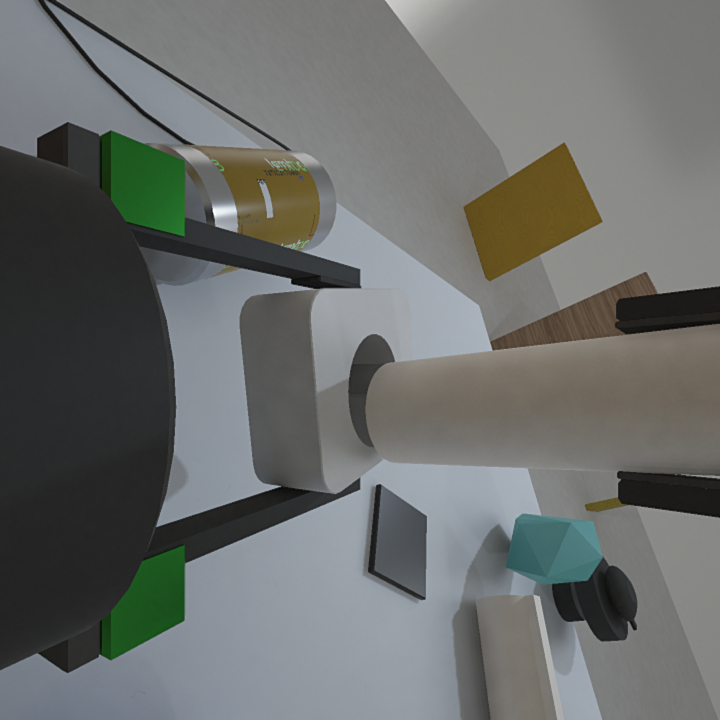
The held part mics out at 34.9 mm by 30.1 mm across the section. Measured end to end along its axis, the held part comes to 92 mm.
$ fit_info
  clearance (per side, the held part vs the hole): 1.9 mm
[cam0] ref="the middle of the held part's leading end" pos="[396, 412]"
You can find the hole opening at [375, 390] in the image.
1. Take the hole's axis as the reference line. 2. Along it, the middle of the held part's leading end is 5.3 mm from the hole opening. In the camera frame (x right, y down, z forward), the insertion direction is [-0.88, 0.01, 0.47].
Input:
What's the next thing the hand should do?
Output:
Tilt the held part's tail end 4.2 deg down in the image and 10.6 deg away from the camera, pivoting on its leading end. Shift the held part 0.64 cm up in the image and 0.37 cm toward the camera. Then push it straight in.
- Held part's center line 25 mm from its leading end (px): [473, 409]
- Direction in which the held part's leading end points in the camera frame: [-0.78, 0.10, 0.62]
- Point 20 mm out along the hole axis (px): [439, 391]
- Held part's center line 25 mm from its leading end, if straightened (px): [479, 415]
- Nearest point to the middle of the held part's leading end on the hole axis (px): [391, 390]
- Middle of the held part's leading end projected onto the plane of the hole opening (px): [380, 411]
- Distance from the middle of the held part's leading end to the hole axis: 0.73 cm
